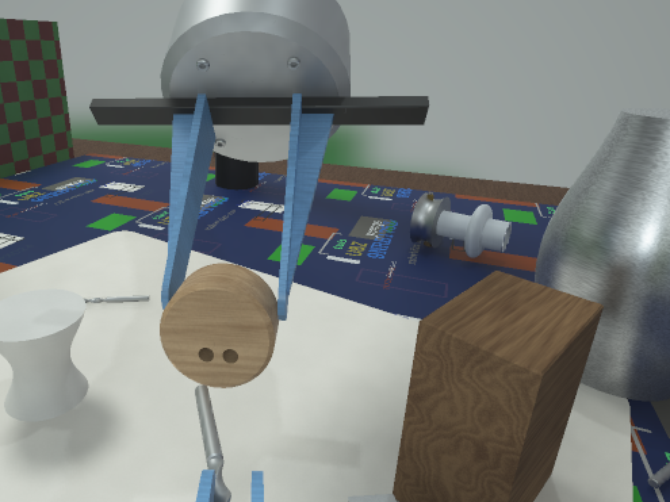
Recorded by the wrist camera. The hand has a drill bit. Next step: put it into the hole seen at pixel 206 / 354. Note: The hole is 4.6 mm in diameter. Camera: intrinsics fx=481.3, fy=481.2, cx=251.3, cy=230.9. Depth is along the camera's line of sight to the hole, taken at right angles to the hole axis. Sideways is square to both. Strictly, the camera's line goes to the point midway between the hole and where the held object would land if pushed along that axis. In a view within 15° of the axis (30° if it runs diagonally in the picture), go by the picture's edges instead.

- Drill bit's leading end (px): (201, 390)
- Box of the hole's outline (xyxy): [198, 347, 214, 361]
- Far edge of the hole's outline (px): (203, 361)
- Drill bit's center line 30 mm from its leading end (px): (216, 469)
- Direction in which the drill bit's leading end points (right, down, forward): [-0.21, -0.24, 0.95]
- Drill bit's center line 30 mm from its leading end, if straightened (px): (167, 474)
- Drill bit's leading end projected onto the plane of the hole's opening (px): (209, 369)
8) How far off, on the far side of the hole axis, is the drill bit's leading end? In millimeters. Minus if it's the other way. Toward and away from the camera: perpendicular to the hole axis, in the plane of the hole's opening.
+4.2
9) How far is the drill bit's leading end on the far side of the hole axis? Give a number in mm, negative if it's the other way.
+4.2
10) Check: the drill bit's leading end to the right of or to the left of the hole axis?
Right
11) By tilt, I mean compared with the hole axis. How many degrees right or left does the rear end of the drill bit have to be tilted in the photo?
18° left.
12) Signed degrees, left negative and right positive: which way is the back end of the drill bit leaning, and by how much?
+18°
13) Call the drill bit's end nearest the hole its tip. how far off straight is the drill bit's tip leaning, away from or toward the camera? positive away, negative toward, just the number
+9°
